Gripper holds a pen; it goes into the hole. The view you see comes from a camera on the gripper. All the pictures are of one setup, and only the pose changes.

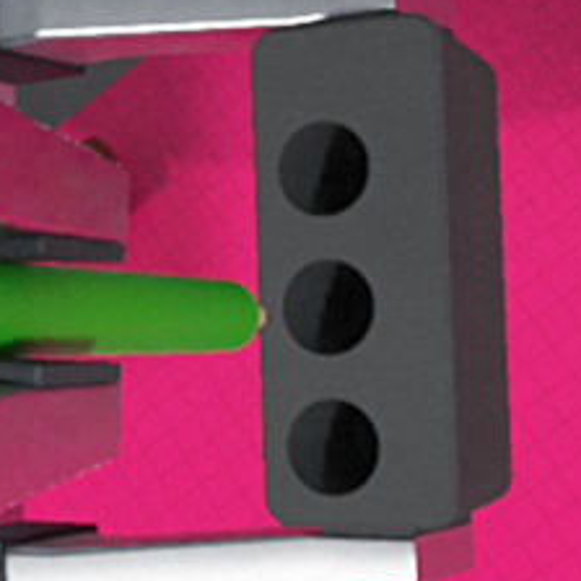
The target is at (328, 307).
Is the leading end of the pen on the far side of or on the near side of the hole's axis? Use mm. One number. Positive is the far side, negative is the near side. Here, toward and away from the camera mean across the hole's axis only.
0.5
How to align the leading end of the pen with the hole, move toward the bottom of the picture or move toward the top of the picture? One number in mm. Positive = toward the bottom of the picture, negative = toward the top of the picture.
-1.5
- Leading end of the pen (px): (266, 316)
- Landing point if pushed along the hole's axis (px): (324, 318)

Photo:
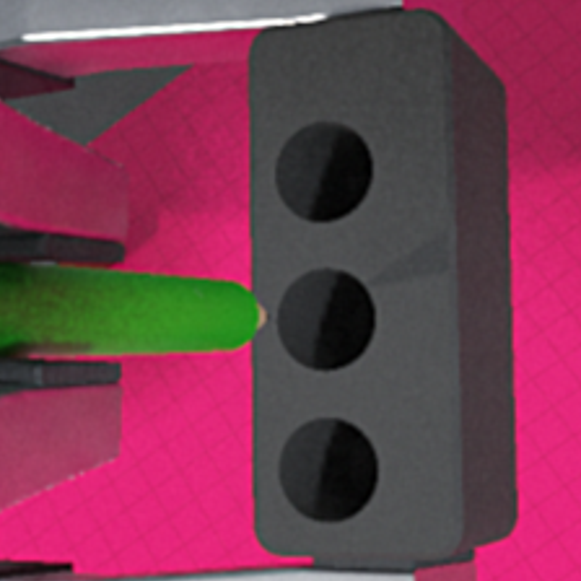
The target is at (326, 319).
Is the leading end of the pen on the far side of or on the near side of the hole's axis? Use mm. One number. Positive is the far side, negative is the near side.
4.5
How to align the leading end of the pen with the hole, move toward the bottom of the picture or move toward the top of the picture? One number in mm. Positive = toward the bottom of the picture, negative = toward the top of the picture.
-1.3
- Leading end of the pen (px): (266, 316)
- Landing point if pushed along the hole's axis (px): (290, 321)

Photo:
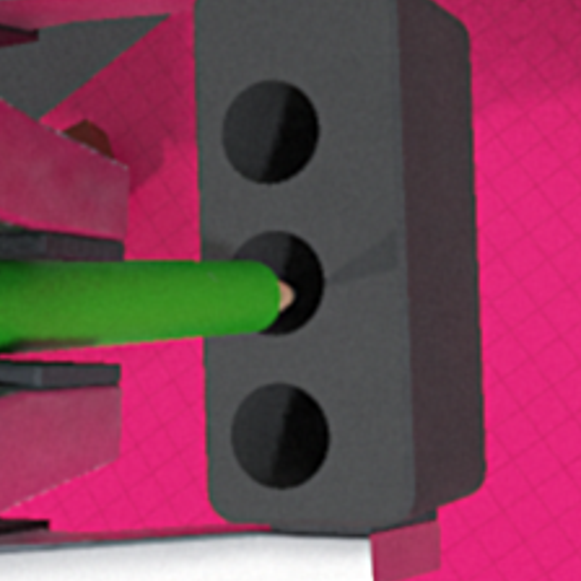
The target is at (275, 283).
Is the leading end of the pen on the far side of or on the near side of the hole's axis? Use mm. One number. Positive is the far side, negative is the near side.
-3.5
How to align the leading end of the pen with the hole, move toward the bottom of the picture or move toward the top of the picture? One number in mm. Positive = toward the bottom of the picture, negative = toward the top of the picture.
-1.2
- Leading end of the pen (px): (293, 294)
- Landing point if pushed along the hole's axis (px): (301, 295)

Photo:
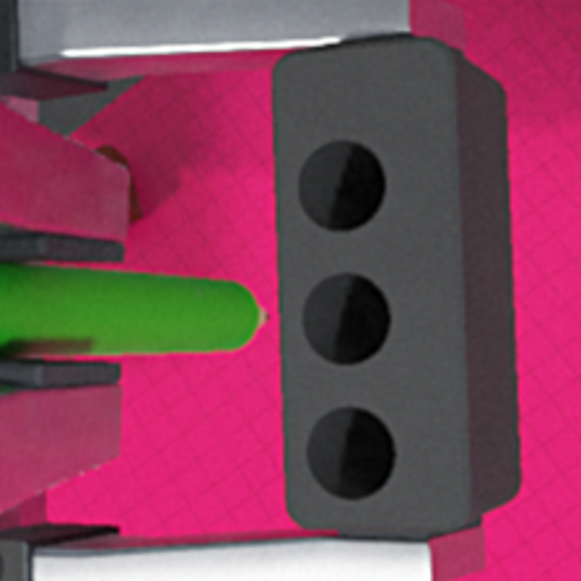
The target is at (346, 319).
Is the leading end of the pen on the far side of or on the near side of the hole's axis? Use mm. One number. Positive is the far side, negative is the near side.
0.0
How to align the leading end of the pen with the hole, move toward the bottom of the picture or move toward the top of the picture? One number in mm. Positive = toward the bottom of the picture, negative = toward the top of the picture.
0.0
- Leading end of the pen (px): (266, 316)
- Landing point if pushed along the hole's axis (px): (346, 319)

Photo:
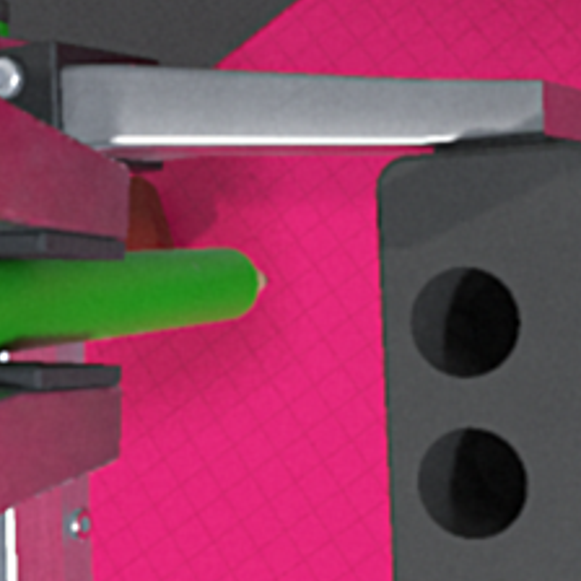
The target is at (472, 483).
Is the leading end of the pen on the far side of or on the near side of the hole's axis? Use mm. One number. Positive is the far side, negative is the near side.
19.3
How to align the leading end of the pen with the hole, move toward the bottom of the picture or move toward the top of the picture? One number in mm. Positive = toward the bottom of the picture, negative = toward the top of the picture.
27.9
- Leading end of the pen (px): (265, 279)
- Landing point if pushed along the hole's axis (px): (270, 279)

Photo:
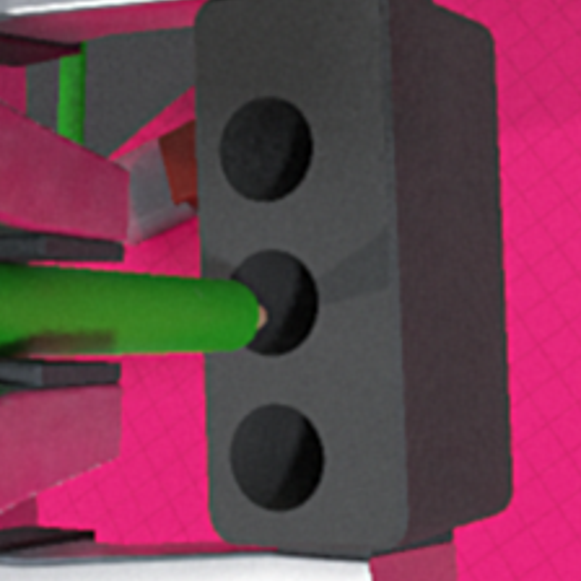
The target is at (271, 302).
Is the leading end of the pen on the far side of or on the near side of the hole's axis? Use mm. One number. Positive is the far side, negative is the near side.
0.4
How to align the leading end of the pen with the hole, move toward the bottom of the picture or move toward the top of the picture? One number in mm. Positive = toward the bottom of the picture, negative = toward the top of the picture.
-1.7
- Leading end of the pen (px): (266, 316)
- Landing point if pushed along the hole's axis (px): (268, 316)

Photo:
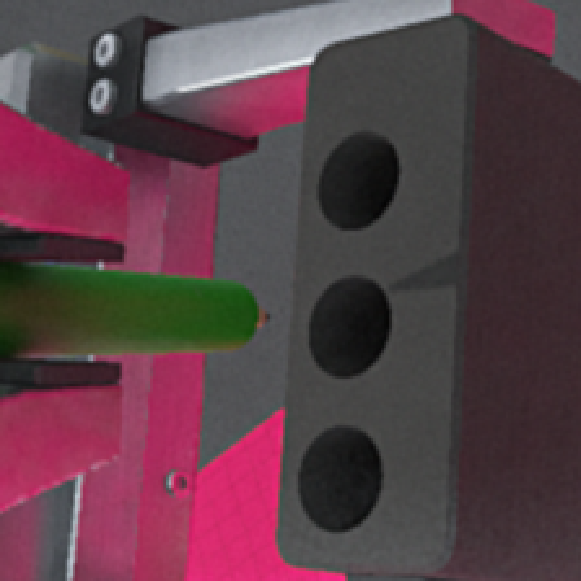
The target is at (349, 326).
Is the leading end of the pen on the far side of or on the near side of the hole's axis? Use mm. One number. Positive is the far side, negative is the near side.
4.7
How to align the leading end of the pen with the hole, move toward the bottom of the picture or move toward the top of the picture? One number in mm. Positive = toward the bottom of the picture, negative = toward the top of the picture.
-1.8
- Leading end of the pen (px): (266, 316)
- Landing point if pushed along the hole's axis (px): (316, 331)

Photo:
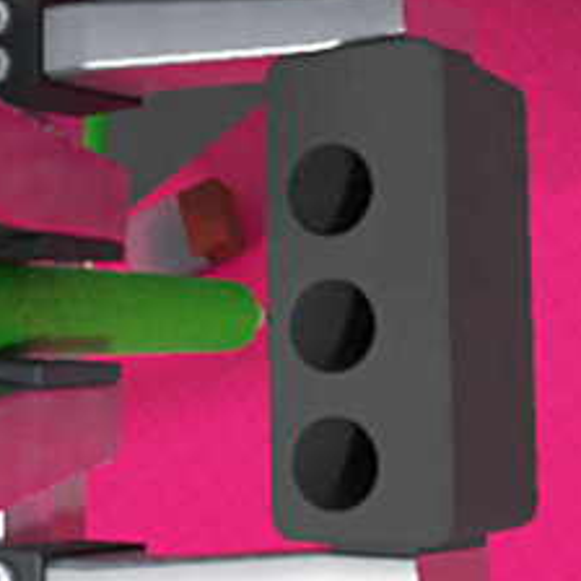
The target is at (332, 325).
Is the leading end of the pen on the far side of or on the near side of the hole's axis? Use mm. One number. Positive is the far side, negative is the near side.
-3.4
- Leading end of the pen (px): (266, 316)
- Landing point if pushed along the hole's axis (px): (355, 326)
